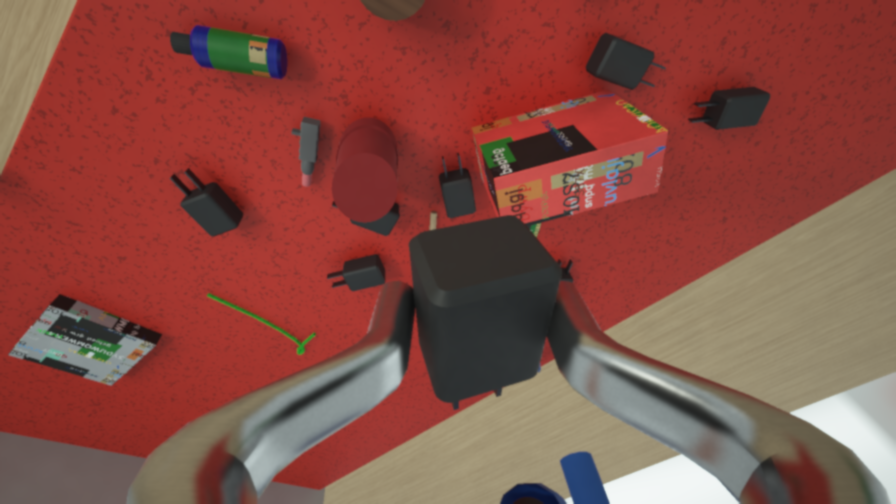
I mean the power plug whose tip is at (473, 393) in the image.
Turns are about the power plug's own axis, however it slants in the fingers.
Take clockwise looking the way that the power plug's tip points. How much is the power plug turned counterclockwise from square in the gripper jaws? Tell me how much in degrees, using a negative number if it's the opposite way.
17
